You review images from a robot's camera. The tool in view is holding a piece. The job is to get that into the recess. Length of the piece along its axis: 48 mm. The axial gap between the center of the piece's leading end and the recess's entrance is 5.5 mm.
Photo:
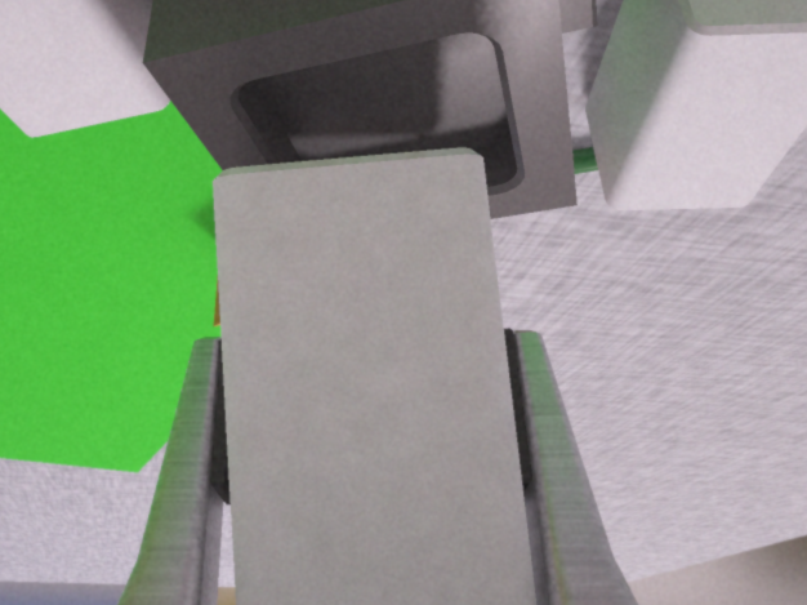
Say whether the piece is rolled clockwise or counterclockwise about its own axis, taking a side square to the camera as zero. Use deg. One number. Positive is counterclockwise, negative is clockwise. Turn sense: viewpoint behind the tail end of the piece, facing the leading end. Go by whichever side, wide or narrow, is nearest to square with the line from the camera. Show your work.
Across its leading end, its midline runs from [237, 196] to [458, 177]
Square to the camera, that would run from [238, 196] to [458, 177]
So it's rolled about 0°
Answer: 0
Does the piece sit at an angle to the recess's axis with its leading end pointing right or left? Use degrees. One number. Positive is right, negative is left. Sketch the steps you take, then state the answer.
Leading end at [348, 187]
30 mm back along its center line: [371, 454]
If it were straight, that would be at [352, 444]
The difference has a component of 16.8 px right
At about 9.75 px/mm, that's 16.8 / 9.75 = 1.7 mm
Its tail end leans asin(1.7 / 30) = 3° that way, so its leading end points left
Answer: -3
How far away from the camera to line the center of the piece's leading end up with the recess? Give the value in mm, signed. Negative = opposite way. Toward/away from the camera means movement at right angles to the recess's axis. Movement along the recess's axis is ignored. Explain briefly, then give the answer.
Leading end at [348, 187], recess at [386, 143]
Gap along the axis ≈ 5.5 mm
Pushed straight in, it lands at [347, 149]
Its miss has a component of 4.7 px away from the camera
Scale that way ≈ 5.12 px/mm
Offset = 4.7 / 5.12 = 0.9 mm
Answer: -0.9
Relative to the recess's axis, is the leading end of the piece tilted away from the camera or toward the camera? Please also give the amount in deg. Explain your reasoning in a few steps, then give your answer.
If it were straight, the piece would be seen about 56° from end-on
It's seen about 77° from end-on
Its tail end leans 77 - 56 = 21° away from the camera, so its leading end points toward the camera
Answer: Toward, 21 degrees
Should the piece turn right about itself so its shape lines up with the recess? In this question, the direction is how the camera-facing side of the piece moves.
No
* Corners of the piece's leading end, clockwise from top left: [218, 168], [475, 146], [446, 200], [252, 217]
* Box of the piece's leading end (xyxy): [218, 146, 475, 217]
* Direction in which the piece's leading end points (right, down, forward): [-0.08, -0.98, 0.18]
